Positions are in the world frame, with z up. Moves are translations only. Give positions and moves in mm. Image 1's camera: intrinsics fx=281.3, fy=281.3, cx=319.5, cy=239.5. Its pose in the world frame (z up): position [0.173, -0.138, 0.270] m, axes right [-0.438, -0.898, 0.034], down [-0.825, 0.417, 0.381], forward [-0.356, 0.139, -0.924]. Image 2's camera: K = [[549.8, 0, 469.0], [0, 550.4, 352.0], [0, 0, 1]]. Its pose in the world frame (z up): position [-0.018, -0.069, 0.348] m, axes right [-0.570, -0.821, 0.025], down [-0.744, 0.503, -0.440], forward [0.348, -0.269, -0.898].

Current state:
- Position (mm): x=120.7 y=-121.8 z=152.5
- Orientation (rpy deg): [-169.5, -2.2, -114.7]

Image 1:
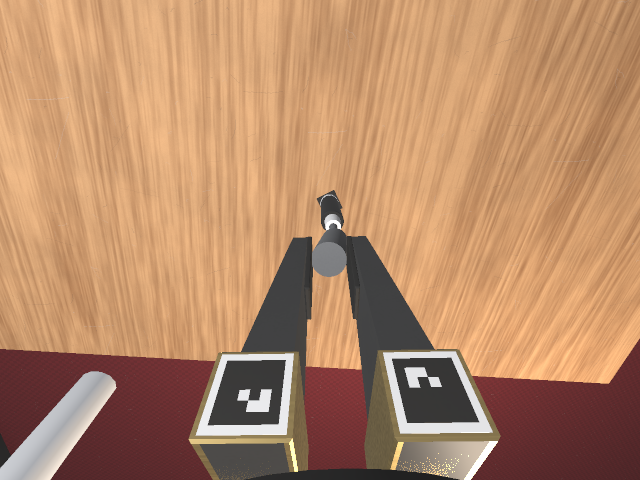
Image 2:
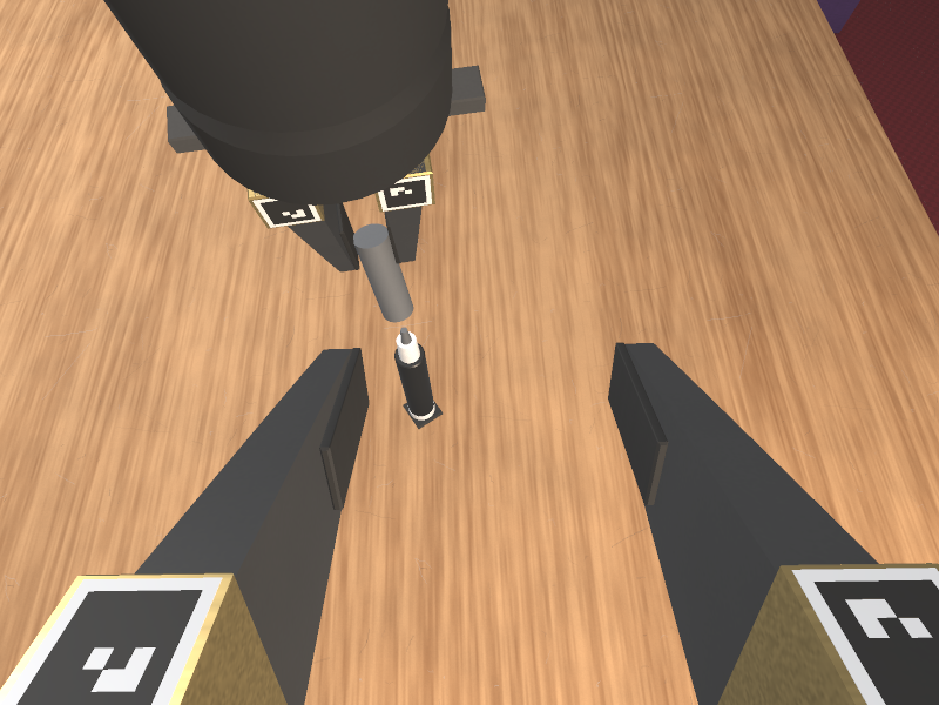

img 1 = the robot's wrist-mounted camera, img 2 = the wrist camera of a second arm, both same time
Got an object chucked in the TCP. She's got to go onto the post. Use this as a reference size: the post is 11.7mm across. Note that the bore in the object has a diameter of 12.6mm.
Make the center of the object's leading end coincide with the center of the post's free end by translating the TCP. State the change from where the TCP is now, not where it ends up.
x=-1.3 y=-0.6 z=-18.2

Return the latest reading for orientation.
[-169.5, -2.2, -114.7]
